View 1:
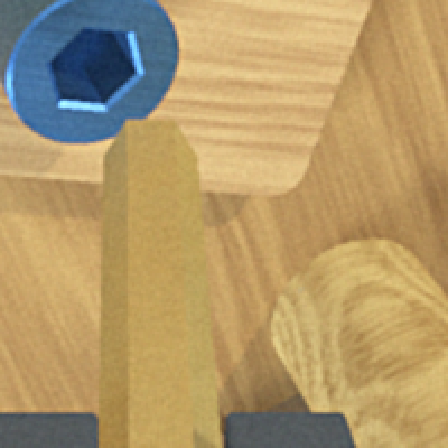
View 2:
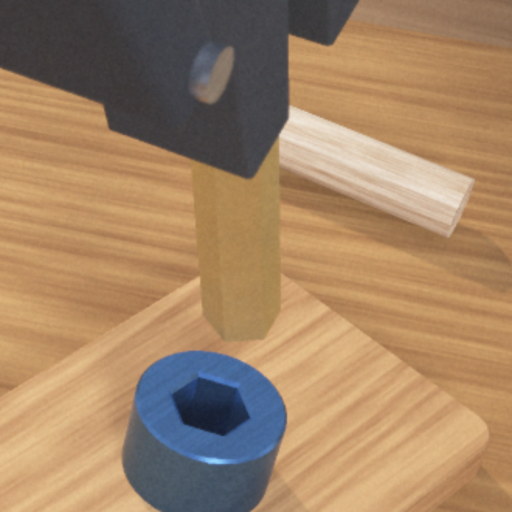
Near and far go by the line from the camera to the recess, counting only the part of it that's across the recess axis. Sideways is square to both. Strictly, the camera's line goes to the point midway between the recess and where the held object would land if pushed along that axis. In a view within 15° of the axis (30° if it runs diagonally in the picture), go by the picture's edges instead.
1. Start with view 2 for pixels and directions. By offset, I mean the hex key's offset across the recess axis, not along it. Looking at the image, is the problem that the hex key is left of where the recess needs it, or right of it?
It's right of it.

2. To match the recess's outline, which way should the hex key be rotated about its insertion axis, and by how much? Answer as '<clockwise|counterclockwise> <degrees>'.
clockwise 17.0

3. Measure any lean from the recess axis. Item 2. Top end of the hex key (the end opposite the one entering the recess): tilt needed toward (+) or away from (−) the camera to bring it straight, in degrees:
-16.6°

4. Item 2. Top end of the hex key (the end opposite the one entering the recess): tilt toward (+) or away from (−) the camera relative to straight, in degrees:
16.6°

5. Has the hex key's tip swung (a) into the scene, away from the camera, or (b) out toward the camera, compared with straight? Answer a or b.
a

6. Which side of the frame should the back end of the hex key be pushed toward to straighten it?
Right
